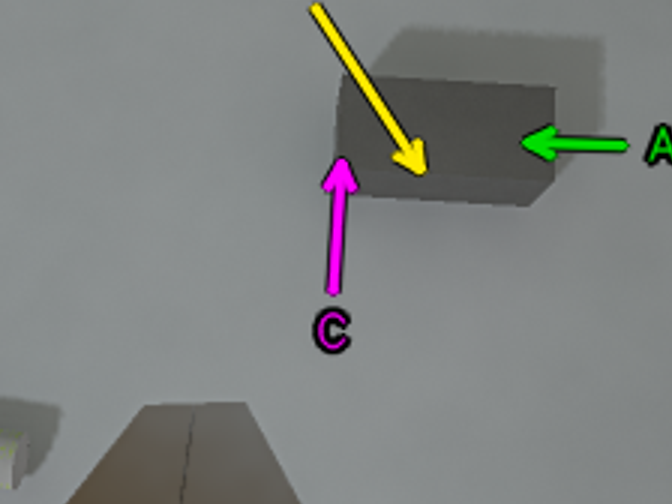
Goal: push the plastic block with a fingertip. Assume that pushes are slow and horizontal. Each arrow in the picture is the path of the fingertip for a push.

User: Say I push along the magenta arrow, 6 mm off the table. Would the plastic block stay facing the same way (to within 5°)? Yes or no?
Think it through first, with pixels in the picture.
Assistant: The push goes from (333, 290) to (341, 163).
In the picture, it goes mostly up.
The center of mass is at (438, 142). Projected to the push's height, it's at (434, 151).
The push's line passes left of the center of mass.
Pushing up, left of the center of mass, turns it clockwise.
Answer: No
